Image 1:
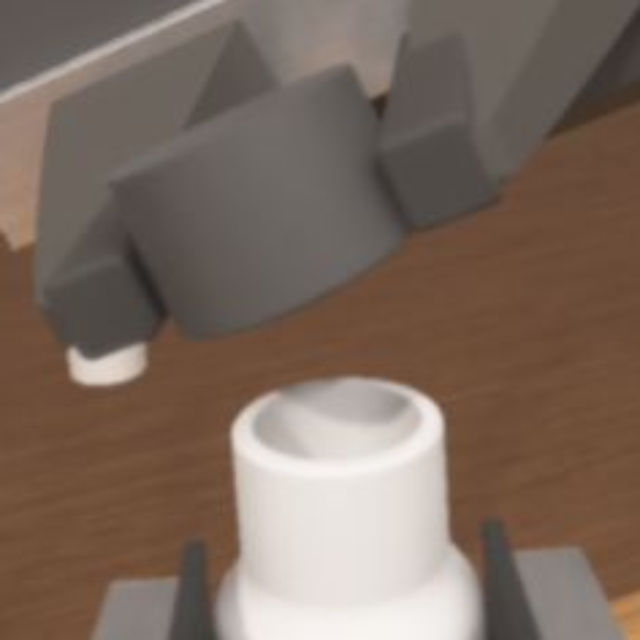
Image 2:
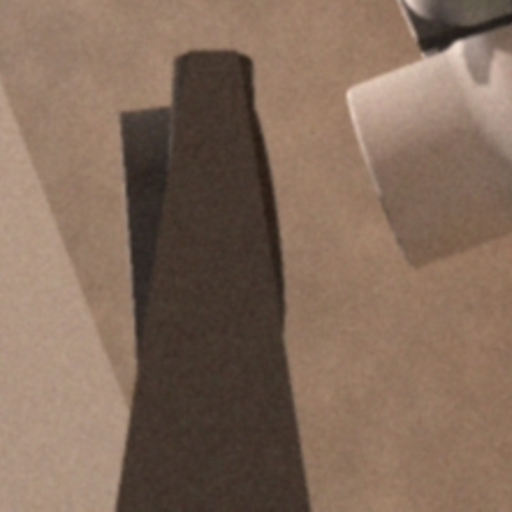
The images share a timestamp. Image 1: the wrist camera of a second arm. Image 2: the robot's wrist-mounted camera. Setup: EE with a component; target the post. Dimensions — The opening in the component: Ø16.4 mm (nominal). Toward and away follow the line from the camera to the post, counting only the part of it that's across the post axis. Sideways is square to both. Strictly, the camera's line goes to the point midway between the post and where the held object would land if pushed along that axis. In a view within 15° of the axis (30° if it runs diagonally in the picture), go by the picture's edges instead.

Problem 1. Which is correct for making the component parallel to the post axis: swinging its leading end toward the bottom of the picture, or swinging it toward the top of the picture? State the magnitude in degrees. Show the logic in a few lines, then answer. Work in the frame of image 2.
Leading end at (262, 213)
10 mm back along its center line: (156, 228)
If it were straight, that would be at (164, 250)
The difference has a component of 22.9 px toward the top of the picture
At about 12.28 px/mm, that's 22.9 / 12.28 = 1.9 mm
Its tail end leans asin(1.9 / 10) = 11° that way, so its leading end points toward the bottom of the picture
Final answer: Up, 11 degrees

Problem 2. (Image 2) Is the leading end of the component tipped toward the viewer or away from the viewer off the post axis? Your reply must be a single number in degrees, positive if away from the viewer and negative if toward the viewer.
19
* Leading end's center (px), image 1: (301, 273)
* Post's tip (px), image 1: (336, 420)
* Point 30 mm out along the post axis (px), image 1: (311, 25)
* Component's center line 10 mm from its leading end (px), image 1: (244, 153)
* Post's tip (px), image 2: (379, 175)
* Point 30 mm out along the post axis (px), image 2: (89, 284)
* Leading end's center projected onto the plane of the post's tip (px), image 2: (375, 170)
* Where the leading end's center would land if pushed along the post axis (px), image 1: (311, 415)

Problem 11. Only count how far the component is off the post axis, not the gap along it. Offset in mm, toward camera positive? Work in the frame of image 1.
-1.1 mm

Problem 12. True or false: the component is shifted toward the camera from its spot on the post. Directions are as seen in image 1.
False
